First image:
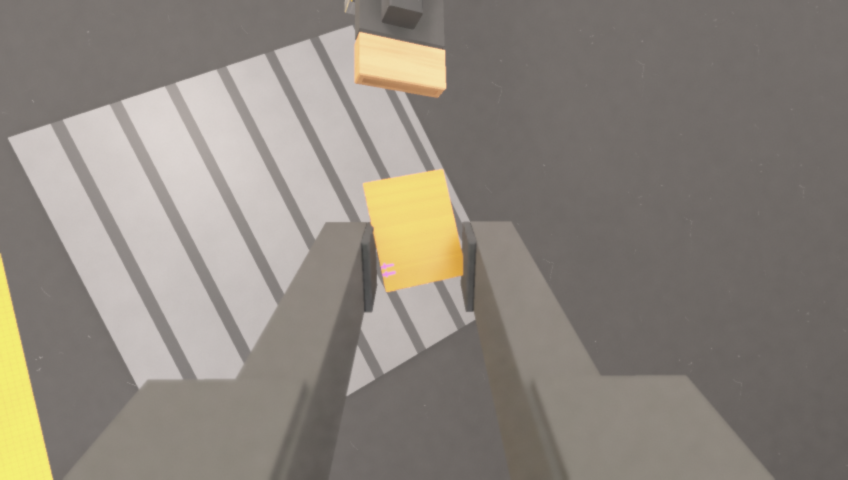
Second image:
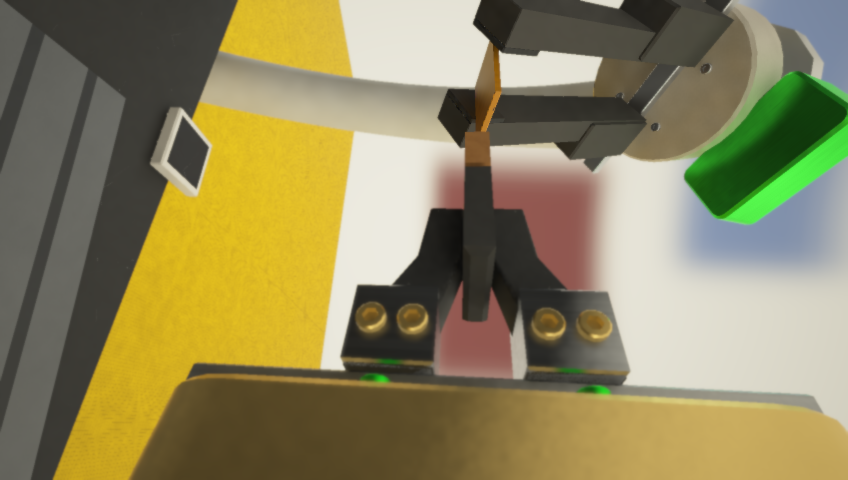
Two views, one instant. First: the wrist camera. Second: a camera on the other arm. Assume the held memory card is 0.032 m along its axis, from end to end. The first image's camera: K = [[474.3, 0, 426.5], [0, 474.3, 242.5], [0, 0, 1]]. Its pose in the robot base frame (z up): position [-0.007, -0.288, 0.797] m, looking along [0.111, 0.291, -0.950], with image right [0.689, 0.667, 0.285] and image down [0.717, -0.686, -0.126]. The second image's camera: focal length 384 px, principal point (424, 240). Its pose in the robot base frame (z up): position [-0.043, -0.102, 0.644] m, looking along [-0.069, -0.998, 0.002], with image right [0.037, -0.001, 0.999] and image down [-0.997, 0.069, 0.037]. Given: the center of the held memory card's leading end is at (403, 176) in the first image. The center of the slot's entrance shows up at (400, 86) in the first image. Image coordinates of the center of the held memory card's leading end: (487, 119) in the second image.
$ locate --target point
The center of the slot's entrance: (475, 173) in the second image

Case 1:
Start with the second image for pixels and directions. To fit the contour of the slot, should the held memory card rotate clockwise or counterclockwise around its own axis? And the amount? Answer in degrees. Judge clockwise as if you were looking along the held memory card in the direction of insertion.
13° clockwise

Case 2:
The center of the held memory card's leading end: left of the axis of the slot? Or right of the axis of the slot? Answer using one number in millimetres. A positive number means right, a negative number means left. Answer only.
4.5

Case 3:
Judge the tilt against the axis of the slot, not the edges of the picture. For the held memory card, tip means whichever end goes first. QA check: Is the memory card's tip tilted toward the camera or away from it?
The tip is tilted 12° away from the camera.

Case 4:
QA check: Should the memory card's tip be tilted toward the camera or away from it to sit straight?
The tip should be tilted 12° toward the camera.

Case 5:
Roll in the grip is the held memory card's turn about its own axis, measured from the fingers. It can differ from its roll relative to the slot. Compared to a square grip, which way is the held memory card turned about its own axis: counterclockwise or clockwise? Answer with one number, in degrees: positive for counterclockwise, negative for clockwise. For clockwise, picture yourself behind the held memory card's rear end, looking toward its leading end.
-8

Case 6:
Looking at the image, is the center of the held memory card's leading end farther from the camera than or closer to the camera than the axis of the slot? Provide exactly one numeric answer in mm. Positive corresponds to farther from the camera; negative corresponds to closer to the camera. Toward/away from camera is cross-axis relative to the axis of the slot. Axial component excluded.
1.6

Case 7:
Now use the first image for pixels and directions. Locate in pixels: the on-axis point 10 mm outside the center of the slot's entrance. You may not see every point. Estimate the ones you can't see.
(401, 116)

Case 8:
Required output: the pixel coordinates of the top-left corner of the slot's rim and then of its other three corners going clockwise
(363, 77), (438, 91), (435, 95), (361, 82)

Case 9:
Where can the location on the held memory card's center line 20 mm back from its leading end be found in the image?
(417, 242)

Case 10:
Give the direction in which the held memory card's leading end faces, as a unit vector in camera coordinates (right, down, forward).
[-0.22, -0.97, 0.09]

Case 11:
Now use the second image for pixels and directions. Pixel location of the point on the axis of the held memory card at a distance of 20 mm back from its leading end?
(486, 81)

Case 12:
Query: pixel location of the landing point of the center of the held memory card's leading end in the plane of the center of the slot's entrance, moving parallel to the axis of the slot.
(490, 176)

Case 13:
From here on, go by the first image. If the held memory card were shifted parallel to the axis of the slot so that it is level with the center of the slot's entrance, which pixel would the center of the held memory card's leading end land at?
(401, 79)

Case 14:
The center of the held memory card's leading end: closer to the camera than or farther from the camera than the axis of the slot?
closer

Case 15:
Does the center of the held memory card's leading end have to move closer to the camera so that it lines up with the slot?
no

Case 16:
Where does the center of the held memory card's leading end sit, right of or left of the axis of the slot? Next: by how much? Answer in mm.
0.4 mm right
